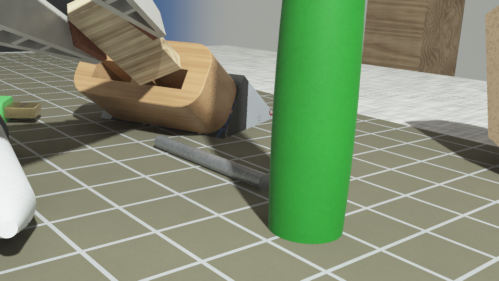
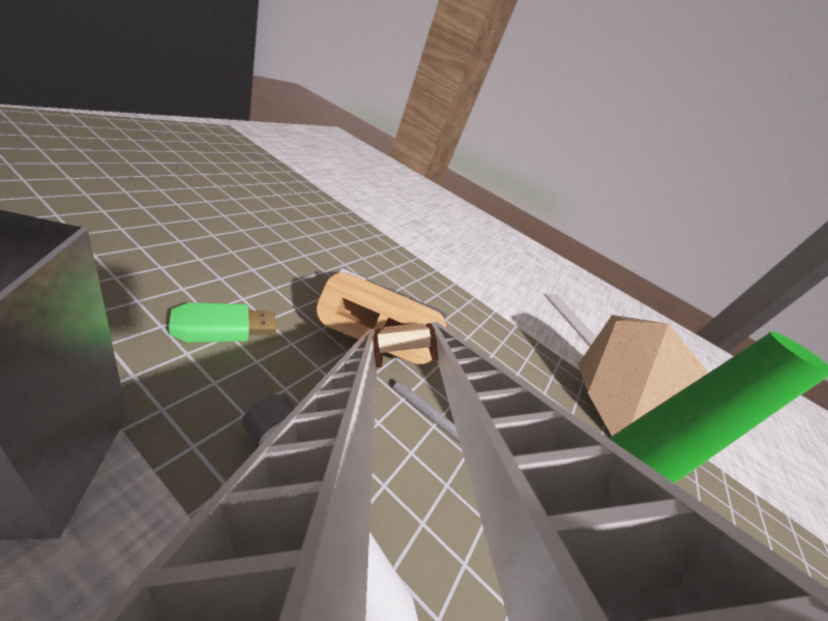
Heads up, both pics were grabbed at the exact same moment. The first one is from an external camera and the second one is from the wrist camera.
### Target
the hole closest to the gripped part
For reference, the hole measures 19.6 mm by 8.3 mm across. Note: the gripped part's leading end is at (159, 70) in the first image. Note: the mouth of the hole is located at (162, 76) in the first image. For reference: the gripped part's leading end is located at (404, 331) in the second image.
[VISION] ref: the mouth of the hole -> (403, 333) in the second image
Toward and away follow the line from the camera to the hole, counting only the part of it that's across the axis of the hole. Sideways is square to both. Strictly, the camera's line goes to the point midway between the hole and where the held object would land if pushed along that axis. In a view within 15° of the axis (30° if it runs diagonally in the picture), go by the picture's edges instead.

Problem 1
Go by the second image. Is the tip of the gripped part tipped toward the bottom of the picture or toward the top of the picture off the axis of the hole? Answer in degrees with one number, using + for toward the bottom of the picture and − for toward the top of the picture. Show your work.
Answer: Tip at (404, 331)
30 mm back along its center line: (404, 337)
If it were straight, that would be at (405, 340)
The difference has a component of 2.6 px toward the top of the picture
At about 2.62 px/mm, that's 2.6 / 2.62 = 1.0 mm
Its rear end leans asin(1.0 / 30) = 2° that way, so its tip points toward the bottom of the picture
Final answer: 2
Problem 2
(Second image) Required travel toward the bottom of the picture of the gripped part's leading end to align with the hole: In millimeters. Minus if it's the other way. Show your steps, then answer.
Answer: Tip at (404, 331), hole at (403, 333)
Gap along the axis ≈ 3.0 mm
Pushed straight in, it lands at (404, 331)
Its miss has a component of 1.8 px toward the top of the picture
Scale that way ≈ 2.1 px/mm
Offset = 1.8 / 2.1 = 0.9 mm
Final answer: 0.9
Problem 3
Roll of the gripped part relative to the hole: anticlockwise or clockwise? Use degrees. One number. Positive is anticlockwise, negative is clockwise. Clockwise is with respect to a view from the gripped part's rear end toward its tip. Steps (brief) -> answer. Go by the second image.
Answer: Across its tip, its midline runs from (385, 333) to (423, 329)
Matched to the hole, that would run from (387, 324) to (421, 339)
So it's rolled about 30° anticlockwise
Final answer: 30
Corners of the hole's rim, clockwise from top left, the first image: (145, 64), (188, 69), (181, 89), (138, 83)
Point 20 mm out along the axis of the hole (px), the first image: (136, 50)
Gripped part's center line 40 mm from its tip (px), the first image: (98, 8)
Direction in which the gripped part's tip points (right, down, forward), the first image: [0.35, 0.39, 0.85]
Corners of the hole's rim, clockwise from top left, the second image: (388, 316), (425, 333), (419, 349), (381, 332)
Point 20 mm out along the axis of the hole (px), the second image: (404, 338)
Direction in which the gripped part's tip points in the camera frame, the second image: [-0.03, -0.01, 1.00]
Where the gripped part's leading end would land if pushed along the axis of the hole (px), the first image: (163, 74)
